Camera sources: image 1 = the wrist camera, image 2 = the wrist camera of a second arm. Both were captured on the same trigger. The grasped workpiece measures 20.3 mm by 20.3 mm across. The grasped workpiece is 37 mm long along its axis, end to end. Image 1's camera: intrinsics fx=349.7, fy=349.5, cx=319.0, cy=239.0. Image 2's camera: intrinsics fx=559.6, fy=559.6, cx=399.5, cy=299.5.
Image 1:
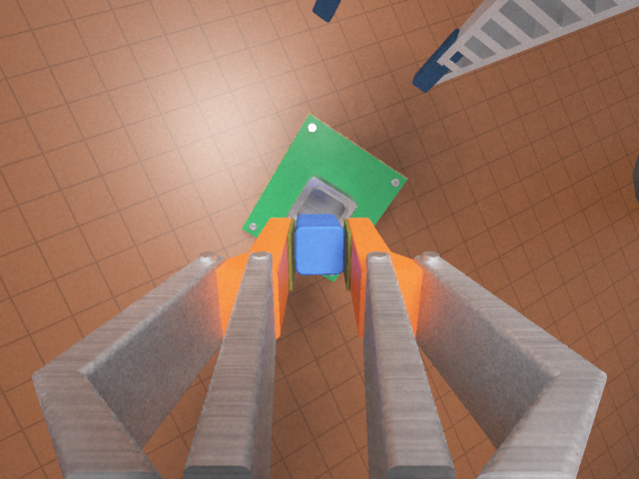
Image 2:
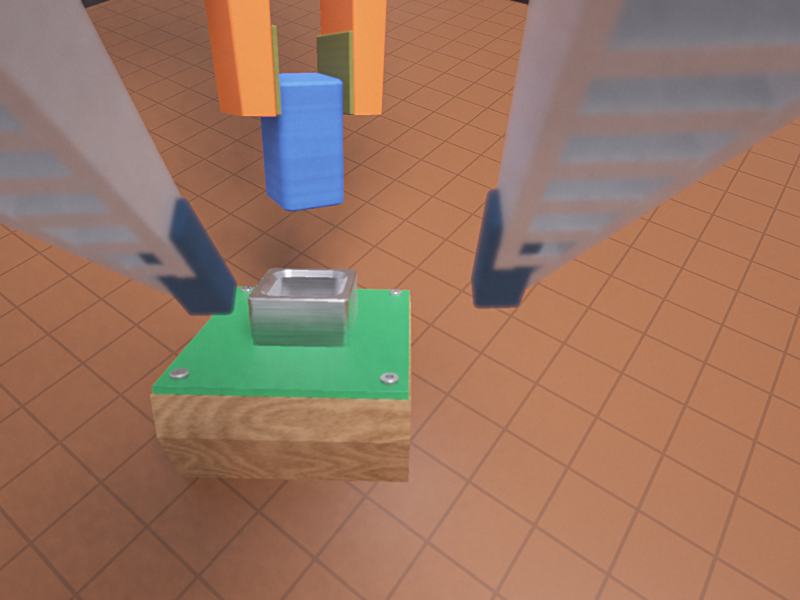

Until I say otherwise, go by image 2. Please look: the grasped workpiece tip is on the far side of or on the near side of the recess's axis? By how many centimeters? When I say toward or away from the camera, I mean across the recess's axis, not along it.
far side, 0.39 cm

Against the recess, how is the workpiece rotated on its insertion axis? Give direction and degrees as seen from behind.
Anticlockwise 32°

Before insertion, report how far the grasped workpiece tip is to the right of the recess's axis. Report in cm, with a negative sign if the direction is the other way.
0.09

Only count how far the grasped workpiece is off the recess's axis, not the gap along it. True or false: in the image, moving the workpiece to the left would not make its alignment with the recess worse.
True

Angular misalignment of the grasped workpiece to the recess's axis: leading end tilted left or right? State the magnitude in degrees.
0°

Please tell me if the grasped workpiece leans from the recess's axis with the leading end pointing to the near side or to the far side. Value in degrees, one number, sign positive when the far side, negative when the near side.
7

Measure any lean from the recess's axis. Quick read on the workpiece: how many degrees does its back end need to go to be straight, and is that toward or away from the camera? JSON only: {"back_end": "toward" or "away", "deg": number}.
{"back_end": "away", "deg": 7}
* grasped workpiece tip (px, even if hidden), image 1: (316, 233)
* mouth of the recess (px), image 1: (320, 213)
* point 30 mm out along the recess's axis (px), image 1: (321, 229)
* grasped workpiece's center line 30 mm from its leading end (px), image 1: (319, 247)
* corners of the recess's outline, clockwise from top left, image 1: (314, 186), (348, 207), (326, 239), (293, 219)
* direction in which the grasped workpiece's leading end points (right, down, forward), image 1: [-0.05, -0.22, 0.97]
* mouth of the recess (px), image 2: (305, 282)
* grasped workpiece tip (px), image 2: (304, 199)
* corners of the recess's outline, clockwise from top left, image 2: (279, 271), (343, 272), (335, 295), (263, 293)
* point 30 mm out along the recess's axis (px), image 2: (301, 191)
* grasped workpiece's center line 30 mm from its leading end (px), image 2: (300, 101)
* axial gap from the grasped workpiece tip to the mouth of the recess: 2.68 cm
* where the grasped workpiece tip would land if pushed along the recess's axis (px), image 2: (308, 278)
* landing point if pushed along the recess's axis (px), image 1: (316, 218)

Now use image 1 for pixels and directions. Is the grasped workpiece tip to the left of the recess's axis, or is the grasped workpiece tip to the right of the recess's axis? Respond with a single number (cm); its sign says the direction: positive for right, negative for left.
-0.22

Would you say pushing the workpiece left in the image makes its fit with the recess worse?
Yes

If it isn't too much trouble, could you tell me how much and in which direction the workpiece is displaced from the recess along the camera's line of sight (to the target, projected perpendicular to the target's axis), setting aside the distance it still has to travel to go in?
3.3 mm away from the camera

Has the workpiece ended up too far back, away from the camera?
Yes
